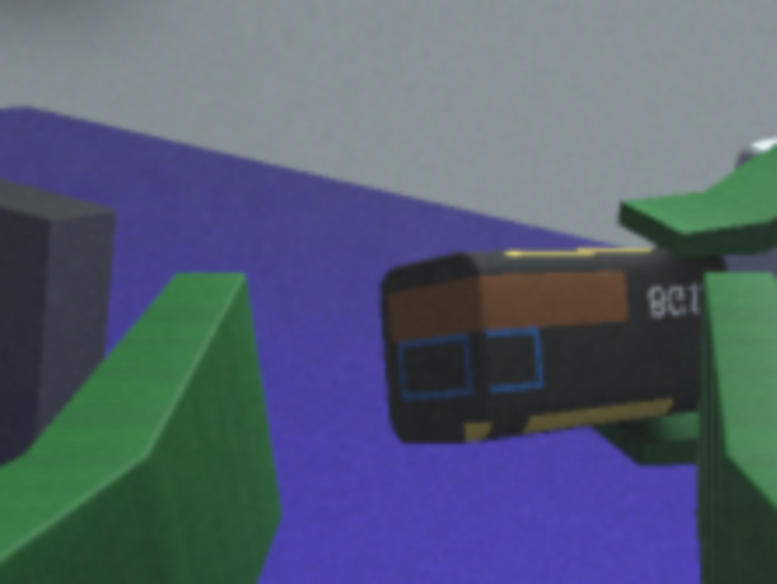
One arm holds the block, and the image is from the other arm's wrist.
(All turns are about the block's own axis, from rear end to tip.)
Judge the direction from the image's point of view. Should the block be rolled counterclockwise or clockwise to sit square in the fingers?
Clockwise

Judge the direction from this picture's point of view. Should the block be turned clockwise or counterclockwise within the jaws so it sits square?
Clockwise

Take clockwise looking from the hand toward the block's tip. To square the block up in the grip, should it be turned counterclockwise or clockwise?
Counterclockwise
